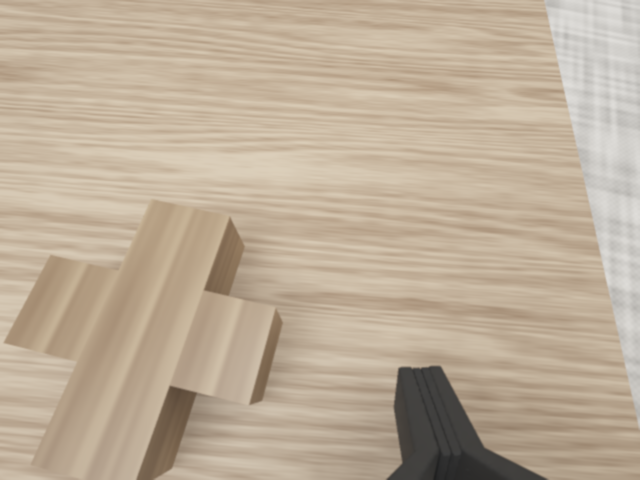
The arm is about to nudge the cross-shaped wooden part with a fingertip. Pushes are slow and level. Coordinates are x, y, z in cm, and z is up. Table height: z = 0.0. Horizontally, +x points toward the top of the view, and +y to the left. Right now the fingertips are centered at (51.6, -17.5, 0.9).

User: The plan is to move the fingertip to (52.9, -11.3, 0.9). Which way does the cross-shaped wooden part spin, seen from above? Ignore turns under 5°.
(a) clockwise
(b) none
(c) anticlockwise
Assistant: b
